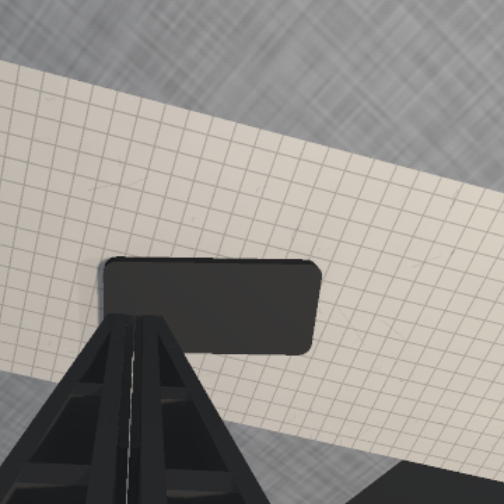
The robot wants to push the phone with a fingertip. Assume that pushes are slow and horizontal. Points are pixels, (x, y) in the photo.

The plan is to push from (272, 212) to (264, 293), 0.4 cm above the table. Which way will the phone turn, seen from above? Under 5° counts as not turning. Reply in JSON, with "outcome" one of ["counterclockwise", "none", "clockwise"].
{"outcome": "clockwise"}
